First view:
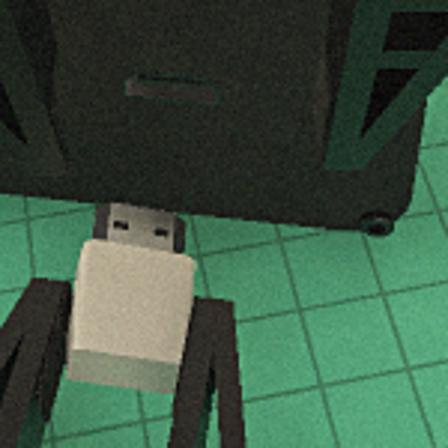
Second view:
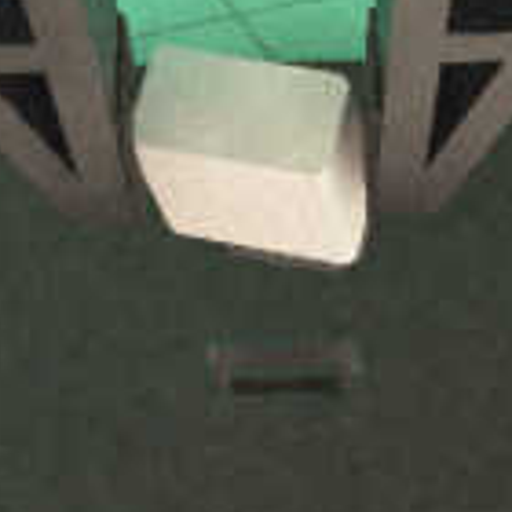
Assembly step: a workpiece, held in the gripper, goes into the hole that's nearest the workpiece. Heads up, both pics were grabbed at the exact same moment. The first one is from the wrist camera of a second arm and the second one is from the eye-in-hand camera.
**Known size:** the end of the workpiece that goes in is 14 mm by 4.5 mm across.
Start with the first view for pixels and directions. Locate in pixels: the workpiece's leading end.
(140, 215)
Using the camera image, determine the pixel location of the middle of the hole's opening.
(170, 88)
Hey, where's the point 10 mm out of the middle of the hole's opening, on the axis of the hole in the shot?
(159, 135)
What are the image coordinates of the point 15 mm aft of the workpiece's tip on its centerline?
(132, 297)
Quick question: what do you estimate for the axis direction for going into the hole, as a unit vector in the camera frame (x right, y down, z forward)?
[0.16, -0.77, 0.61]
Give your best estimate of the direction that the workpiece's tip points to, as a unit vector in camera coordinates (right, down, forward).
[0.03, -0.75, 0.66]
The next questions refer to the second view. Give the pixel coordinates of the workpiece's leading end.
(287, 240)
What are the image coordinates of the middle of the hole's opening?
(285, 368)
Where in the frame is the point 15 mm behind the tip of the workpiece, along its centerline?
(262, 173)
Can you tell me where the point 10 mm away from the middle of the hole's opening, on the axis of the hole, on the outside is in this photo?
(283, 332)
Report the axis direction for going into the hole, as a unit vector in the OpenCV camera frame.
[0.01, 0.44, 0.90]
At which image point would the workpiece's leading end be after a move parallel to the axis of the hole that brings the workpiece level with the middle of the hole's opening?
(290, 334)
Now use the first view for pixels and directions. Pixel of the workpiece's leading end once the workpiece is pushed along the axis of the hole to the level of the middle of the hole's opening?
(168, 102)
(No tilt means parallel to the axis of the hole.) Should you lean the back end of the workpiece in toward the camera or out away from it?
away
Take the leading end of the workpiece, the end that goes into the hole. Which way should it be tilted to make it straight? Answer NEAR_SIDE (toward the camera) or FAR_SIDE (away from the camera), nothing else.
NEAR_SIDE
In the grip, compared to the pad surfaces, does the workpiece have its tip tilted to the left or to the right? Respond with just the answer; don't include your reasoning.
Left
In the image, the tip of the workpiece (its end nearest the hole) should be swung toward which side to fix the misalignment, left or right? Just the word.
right
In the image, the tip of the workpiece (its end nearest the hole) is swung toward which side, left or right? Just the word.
left
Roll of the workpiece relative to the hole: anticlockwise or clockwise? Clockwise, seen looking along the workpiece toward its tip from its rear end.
Clockwise
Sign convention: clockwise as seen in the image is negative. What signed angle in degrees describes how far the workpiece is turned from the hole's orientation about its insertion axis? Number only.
-15
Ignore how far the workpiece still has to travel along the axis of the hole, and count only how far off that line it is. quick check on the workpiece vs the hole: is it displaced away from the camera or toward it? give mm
away from the camera, 4 mm
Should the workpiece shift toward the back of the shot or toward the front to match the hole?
Toward the front
